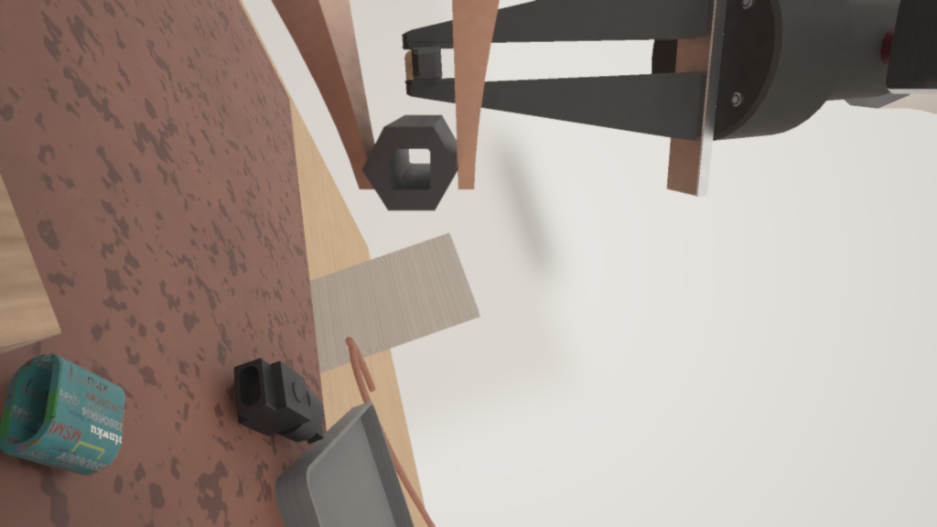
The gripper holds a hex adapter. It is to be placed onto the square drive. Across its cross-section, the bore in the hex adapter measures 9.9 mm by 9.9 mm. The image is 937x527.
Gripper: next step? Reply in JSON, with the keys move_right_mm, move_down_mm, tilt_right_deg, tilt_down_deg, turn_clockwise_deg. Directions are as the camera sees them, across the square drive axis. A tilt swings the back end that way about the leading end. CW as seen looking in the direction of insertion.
{"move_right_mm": 1.7, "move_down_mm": -25.9, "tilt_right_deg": 6, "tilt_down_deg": -1, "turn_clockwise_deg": -2}
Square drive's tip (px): (427, 62)
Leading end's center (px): (424, 147)
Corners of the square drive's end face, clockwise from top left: (413, 50), (438, 49), (440, 75), (415, 76)
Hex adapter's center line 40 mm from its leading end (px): (411, 166)
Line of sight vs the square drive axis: 3°
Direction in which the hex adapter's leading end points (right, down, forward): [0.00, -0.33, 0.95]
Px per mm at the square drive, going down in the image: 3.4
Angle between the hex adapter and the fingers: 50°

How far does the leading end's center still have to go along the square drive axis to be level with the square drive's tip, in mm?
Unclear when looking along the axis: roughly 0 to 13 mm. A look from the side would help.
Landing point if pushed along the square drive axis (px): (423, 145)
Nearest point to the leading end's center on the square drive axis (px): (427, 62)
